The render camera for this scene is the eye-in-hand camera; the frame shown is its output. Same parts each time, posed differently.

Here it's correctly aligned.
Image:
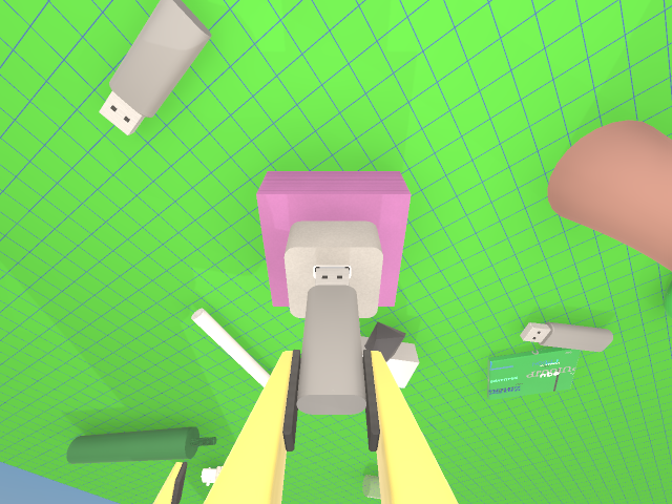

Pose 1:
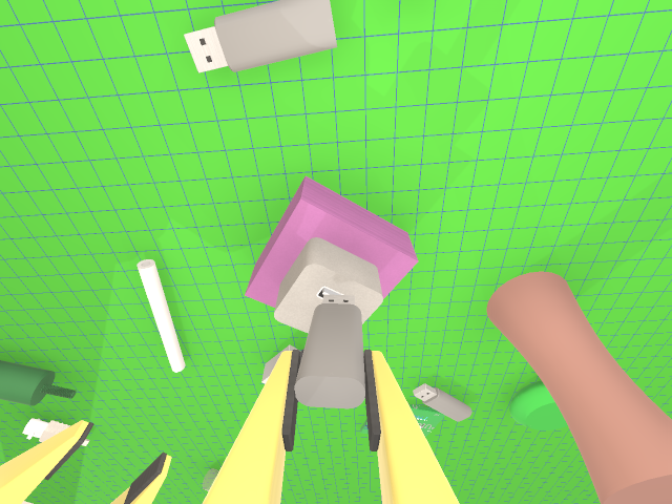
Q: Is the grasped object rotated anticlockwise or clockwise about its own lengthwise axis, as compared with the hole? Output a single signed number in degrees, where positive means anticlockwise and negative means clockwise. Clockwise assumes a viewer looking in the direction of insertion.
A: 30.8
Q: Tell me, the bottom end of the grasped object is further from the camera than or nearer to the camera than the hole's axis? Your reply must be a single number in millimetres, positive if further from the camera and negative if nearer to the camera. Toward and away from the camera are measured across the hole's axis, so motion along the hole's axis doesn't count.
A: -3
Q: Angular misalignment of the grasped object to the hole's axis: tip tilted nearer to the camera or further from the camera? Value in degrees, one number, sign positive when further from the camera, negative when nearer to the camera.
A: 18.3
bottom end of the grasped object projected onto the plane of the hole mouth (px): (339, 292)

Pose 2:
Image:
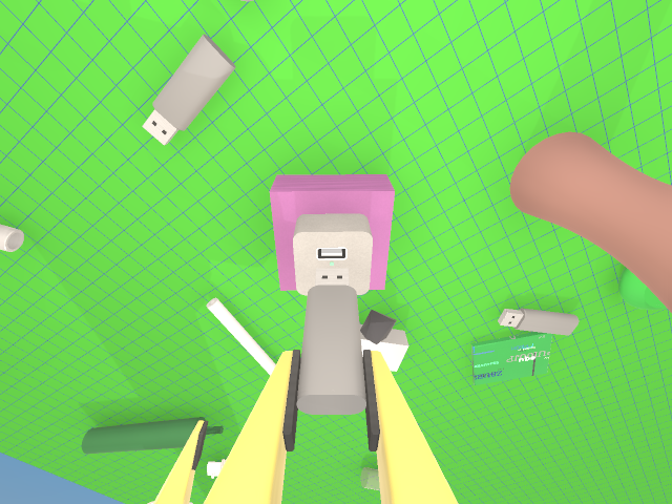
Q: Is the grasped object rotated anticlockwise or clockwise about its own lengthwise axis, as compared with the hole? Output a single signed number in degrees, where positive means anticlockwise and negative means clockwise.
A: 0.0
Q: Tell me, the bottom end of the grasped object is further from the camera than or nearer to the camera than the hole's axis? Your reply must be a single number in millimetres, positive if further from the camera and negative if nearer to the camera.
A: -8
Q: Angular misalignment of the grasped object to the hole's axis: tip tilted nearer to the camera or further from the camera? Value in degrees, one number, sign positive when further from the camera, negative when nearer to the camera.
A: -3.0
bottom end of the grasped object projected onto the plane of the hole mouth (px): (331, 238)

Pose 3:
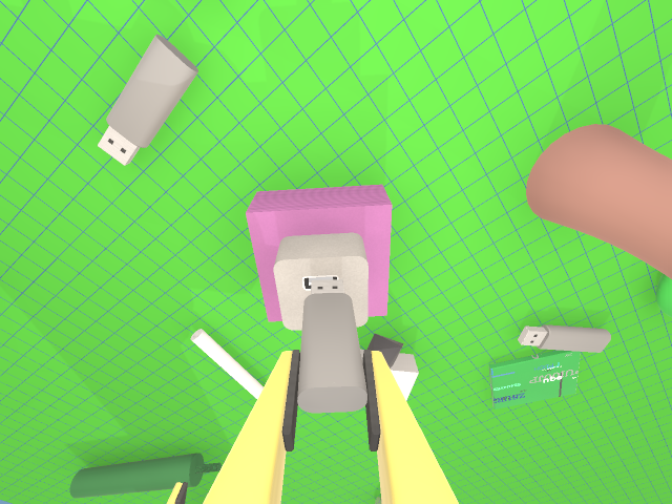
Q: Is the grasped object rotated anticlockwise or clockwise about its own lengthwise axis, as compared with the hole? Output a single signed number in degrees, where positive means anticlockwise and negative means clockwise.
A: -2.9
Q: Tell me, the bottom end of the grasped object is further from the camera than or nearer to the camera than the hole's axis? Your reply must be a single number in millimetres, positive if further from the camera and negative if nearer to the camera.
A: -1
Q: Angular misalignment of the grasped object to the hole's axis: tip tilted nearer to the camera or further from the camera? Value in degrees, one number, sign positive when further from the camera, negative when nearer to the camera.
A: 4.5
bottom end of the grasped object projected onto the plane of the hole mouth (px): (327, 281)

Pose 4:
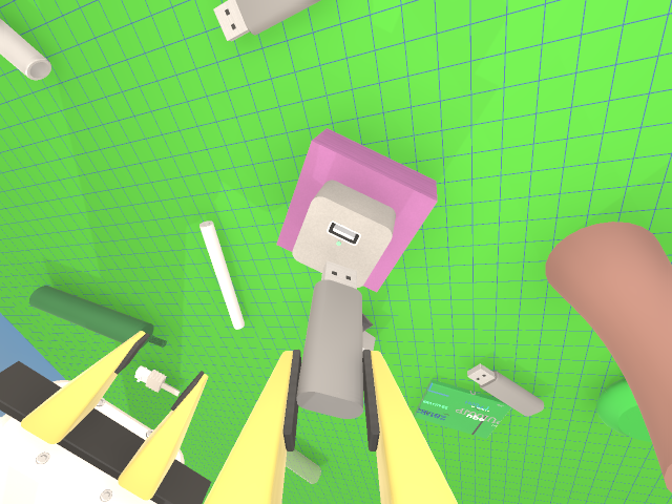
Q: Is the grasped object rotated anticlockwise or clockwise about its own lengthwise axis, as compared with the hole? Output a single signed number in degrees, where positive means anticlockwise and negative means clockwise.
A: -0.1
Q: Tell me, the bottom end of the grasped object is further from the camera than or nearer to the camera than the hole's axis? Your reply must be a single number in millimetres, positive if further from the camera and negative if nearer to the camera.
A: 3
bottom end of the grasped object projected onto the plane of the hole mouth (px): (350, 242)

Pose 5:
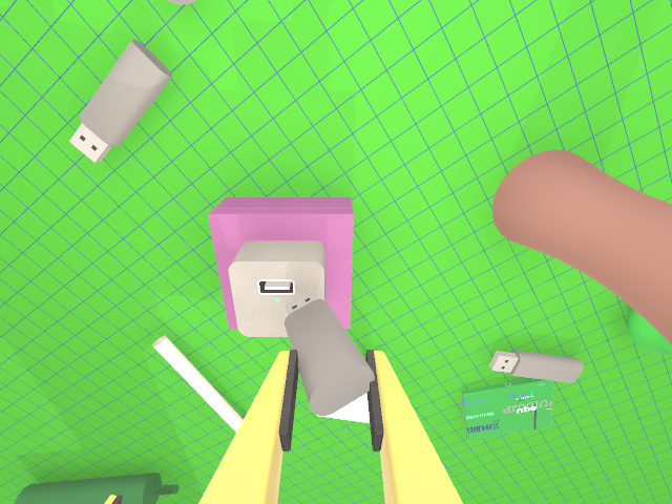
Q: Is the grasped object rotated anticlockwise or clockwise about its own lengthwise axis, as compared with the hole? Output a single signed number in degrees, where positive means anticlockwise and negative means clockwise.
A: 22.5
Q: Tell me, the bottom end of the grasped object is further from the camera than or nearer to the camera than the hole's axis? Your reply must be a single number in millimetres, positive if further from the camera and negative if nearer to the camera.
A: 3
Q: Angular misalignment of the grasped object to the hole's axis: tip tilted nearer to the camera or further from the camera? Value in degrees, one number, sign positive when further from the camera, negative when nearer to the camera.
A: 13.9
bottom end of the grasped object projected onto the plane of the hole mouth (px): (301, 298)

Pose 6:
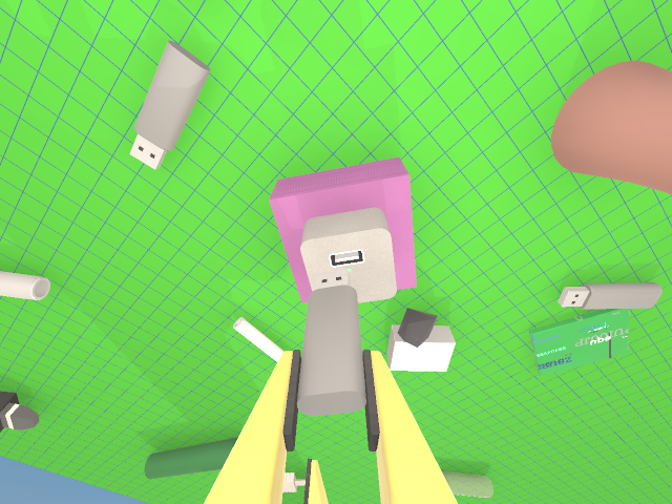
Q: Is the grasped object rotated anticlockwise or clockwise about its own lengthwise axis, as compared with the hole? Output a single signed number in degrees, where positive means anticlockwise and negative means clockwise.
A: 1.1
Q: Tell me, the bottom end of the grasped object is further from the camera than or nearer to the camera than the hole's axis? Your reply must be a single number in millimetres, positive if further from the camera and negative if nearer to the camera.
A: 1
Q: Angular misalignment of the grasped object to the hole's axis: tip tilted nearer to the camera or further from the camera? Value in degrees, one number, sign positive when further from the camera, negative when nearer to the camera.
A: 0.0
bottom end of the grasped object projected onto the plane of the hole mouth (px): (333, 259)

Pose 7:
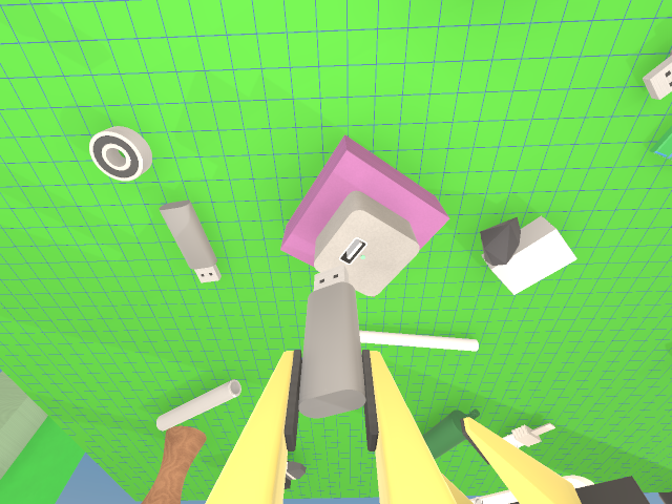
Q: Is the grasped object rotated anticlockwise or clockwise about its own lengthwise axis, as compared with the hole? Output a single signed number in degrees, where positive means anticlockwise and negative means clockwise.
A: -33.3
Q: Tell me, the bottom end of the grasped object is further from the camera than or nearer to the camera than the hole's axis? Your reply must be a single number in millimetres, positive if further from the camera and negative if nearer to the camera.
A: -4
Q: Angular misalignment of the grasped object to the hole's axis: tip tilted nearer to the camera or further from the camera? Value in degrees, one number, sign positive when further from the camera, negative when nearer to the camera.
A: 0.9
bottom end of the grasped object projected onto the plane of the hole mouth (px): (331, 244)
